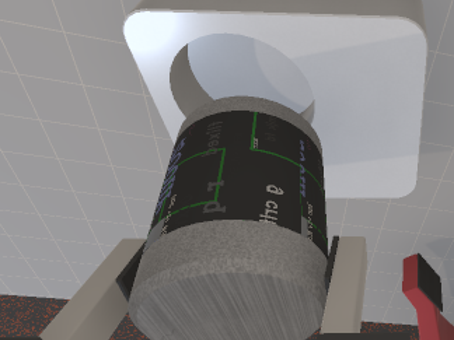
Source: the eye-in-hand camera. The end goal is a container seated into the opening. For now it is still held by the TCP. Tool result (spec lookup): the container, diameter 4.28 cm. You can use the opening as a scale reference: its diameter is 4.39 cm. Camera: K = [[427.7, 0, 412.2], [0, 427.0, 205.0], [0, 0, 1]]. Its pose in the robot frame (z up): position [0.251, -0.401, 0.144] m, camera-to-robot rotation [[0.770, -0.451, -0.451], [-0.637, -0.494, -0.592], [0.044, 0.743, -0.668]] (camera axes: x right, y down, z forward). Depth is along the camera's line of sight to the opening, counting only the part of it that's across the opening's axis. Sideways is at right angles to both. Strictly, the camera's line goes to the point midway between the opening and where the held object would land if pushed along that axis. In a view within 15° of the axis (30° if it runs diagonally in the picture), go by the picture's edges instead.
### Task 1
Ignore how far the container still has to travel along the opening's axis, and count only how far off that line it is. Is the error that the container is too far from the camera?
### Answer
Yes
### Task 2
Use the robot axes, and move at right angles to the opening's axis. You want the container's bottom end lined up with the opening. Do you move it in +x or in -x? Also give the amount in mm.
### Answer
+x, 5 mm
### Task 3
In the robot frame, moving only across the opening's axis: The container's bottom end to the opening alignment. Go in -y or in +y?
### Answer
+y
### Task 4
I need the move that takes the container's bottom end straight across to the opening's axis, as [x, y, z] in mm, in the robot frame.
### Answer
[5.1, 9.8, 0.0]
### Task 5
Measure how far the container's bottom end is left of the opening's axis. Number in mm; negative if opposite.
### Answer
-7
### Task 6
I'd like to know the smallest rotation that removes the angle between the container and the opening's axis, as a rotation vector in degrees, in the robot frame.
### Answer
[-5, -6, 0]
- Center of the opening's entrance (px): (244, 99)
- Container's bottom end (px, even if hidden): (253, 150)
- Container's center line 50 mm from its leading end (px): (239, 283)
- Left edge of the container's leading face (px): (186, 132)
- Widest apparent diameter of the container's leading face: 131 px
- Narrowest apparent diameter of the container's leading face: 93 px
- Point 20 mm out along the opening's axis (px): (229, 139)
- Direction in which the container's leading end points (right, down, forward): [-0.18, -0.73, 0.66]
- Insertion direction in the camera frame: [-0.04, -0.74, 0.67]
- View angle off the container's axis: 40°
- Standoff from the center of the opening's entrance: 12 mm
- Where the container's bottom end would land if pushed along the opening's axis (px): (261, 126)
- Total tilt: 8°
